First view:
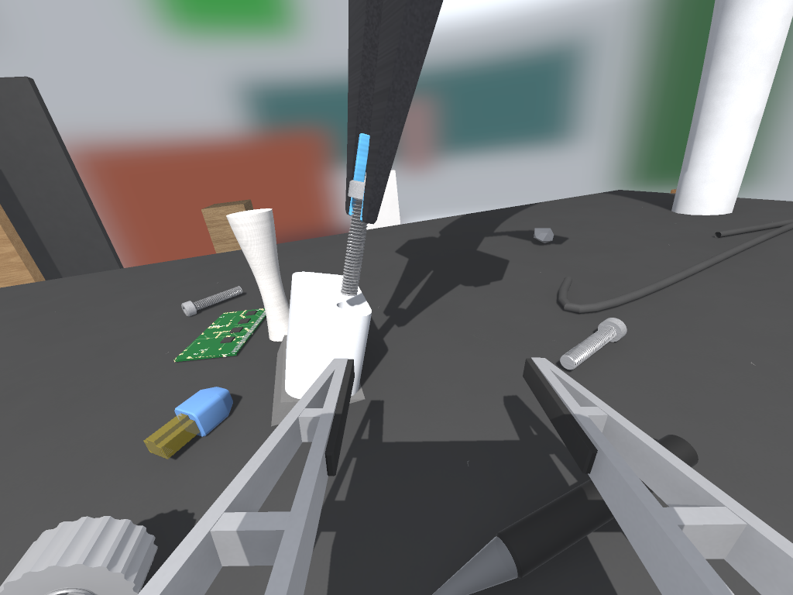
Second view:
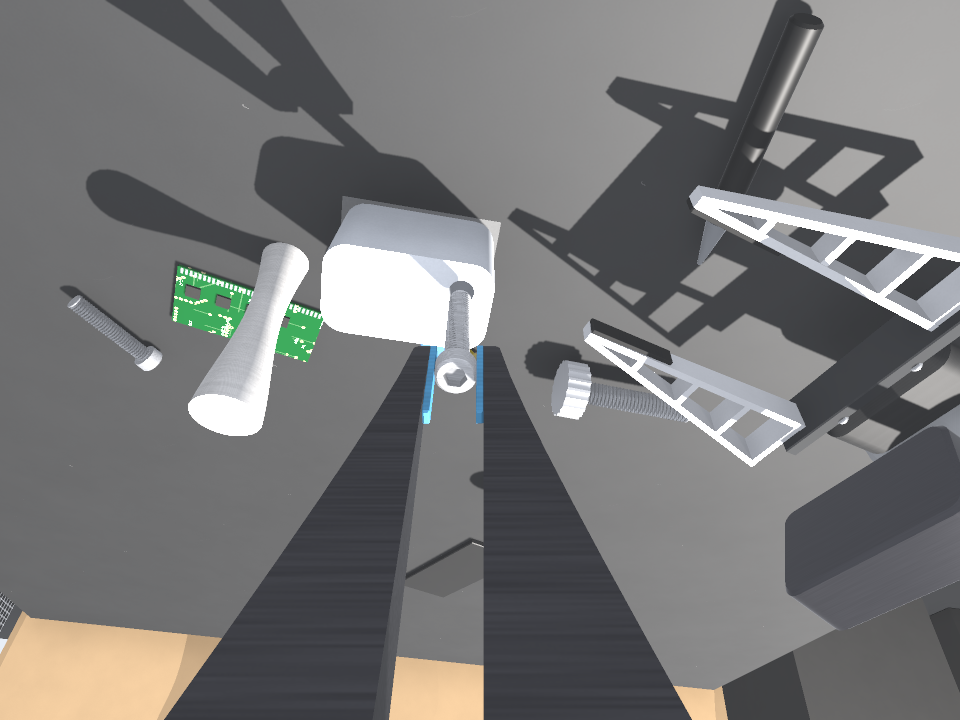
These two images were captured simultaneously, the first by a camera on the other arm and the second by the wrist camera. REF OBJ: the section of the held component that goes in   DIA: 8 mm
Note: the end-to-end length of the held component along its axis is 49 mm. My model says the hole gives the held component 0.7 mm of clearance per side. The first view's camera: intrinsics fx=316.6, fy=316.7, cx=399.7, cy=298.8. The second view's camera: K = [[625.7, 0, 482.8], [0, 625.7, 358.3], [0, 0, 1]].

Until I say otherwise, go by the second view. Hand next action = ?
It's lined up and straight, so guide it straight in.
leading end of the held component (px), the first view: x=348, y=293
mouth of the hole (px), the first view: x=346, y=305
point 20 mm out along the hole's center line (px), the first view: x=352, y=265
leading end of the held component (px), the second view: x=460, y=299
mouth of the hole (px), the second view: x=461, y=292
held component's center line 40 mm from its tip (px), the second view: x=456, y=360
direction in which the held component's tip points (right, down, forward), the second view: [0.00, -0.54, 0.84]
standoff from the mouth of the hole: 6.3 mm
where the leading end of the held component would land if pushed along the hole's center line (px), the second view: x=461, y=291
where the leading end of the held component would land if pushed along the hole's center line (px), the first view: x=347, y=305
